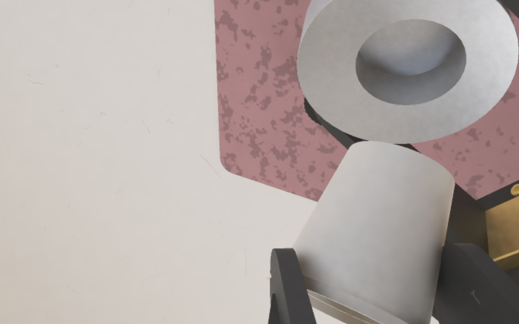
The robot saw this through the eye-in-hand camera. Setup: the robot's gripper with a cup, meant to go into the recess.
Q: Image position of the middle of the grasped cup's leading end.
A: (399, 168)
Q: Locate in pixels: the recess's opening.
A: (409, 65)
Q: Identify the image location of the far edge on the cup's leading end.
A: (406, 189)
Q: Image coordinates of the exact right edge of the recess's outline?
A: (466, 59)
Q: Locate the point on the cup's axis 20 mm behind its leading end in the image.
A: (367, 253)
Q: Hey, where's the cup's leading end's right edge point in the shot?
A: (454, 184)
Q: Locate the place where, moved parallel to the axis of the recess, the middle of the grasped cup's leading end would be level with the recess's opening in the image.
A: (395, 80)
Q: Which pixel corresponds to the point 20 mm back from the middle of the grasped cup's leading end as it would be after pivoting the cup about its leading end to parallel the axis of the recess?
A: (402, 245)
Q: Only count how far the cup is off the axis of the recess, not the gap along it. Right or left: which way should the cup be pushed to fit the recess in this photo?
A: It should be pushed to the right.
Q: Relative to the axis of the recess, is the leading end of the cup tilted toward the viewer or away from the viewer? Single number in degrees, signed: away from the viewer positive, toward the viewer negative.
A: -20
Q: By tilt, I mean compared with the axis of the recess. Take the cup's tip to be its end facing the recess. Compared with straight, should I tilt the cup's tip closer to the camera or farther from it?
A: Farther from the camera.
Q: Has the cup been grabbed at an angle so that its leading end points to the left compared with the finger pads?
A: no
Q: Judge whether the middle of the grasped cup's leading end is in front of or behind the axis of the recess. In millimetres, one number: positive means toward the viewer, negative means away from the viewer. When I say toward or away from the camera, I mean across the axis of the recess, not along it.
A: -4.4
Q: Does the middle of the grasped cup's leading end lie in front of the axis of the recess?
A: no
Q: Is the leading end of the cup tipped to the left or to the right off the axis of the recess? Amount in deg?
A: 20° right
